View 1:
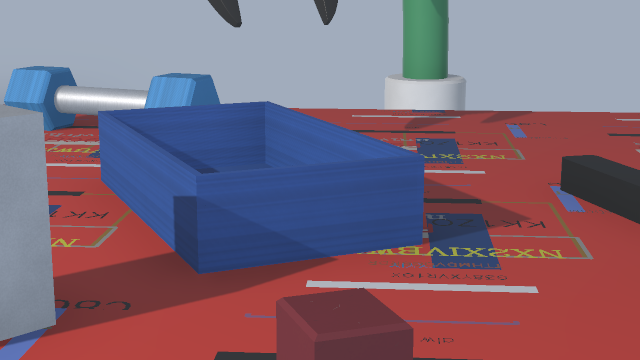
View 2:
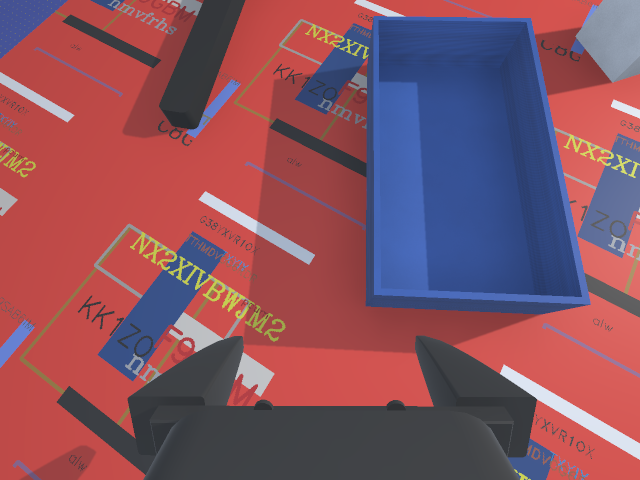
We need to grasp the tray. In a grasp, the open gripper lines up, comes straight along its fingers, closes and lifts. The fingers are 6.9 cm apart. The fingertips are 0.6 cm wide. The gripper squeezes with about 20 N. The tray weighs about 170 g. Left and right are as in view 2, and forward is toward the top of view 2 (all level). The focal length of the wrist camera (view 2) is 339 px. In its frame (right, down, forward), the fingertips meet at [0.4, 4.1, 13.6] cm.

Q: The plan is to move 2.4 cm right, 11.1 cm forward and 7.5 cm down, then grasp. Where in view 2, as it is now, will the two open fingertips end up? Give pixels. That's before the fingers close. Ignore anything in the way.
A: [312, 185] and [409, 184]

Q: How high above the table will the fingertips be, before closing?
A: 2.3 cm

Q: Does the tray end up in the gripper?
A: Yes.

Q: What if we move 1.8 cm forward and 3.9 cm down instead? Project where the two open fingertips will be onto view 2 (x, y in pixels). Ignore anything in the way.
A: [263, 309] and [394, 308]

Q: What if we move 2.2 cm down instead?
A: [254, 344] and [403, 344]

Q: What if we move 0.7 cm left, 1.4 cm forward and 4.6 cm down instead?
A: [253, 318] and [379, 318]

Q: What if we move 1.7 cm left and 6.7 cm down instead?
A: [241, 347] and [358, 346]
